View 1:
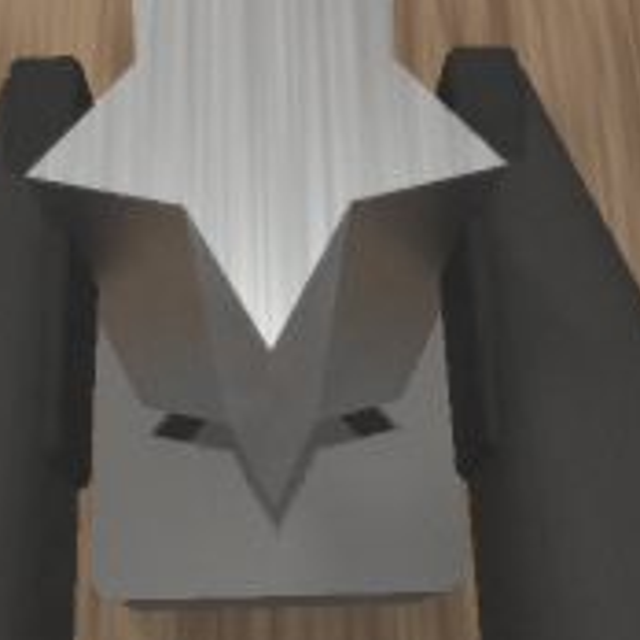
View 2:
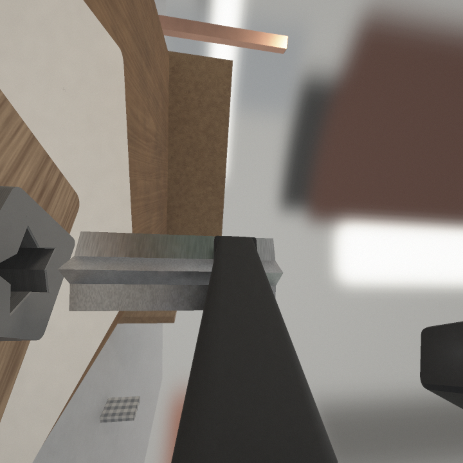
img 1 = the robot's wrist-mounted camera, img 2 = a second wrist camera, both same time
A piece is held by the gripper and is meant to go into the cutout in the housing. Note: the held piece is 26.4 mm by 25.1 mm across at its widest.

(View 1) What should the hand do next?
It's lined up and straight, so slide it straight in.

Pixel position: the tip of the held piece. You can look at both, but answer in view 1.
[270, 359]

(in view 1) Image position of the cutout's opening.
[273, 389]

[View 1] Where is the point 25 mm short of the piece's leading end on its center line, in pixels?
[269, 297]

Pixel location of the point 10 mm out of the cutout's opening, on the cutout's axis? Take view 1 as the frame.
[273, 372]

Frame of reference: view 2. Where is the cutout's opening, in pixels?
[30, 269]

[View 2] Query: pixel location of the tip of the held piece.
[81, 270]

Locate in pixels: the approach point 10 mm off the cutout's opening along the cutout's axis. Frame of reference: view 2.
[61, 270]

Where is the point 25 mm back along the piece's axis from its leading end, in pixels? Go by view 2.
[154, 271]

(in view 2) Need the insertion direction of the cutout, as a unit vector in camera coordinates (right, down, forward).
[-0.99, -0.04, -0.13]

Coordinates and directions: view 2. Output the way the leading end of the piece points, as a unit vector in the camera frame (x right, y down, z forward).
[-0.99, -0.04, -0.13]

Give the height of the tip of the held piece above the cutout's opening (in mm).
17

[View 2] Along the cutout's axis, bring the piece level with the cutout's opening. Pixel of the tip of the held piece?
[29, 269]

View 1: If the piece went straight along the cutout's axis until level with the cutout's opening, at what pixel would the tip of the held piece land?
[271, 390]
